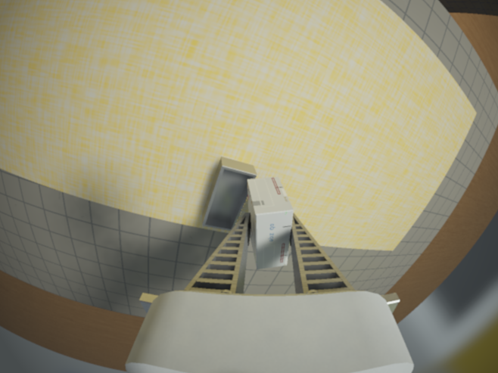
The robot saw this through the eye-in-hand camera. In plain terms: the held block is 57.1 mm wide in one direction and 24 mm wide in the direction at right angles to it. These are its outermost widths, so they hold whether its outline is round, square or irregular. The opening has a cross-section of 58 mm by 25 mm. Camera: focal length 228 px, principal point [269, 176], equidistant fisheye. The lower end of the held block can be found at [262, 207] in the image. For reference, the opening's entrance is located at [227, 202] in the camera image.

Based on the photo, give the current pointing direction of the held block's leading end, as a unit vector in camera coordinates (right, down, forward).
[-0.20, -0.51, 0.84]

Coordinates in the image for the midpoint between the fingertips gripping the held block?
[269, 219]

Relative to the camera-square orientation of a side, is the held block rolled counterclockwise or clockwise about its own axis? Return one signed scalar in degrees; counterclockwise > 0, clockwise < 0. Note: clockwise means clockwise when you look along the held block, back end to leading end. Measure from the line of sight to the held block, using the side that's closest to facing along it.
-13

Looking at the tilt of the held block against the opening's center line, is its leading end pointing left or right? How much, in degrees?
right, 2°

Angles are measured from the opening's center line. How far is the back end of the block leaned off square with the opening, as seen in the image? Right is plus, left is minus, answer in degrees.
-2°

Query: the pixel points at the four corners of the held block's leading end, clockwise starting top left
[248, 179], [277, 177], [274, 229], [250, 232]

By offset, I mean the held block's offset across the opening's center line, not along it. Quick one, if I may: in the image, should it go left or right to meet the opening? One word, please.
left

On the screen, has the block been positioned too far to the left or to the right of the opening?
It has been positioned too far to the right.

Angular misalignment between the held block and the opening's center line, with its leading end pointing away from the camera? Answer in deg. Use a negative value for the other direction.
-1

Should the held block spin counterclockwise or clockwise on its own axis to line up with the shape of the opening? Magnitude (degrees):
clockwise, 23°

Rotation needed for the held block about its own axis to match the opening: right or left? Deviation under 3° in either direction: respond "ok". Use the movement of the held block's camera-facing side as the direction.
right

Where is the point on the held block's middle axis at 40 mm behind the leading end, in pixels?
[272, 241]

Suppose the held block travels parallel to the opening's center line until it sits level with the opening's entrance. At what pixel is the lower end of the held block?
[260, 200]

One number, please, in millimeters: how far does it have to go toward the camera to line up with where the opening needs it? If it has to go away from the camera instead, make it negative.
+6.4 mm

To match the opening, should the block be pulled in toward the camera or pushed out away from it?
Pulled in

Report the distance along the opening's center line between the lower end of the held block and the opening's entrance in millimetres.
9.6 mm
